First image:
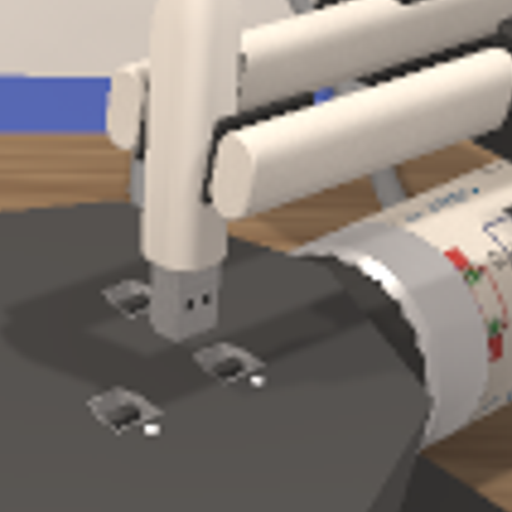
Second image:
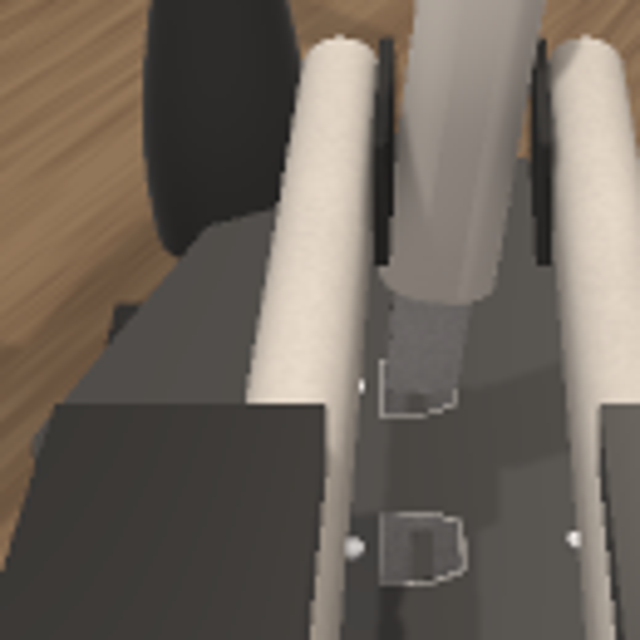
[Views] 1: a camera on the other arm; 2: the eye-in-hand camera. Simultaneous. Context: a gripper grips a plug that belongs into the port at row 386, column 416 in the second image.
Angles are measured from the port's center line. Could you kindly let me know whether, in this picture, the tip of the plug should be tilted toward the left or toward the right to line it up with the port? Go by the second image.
The tip should be tilted toward the right.

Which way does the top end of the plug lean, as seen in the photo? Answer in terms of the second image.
Right

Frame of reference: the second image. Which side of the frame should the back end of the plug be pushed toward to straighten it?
Left

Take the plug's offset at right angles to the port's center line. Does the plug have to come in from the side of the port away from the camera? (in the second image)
No
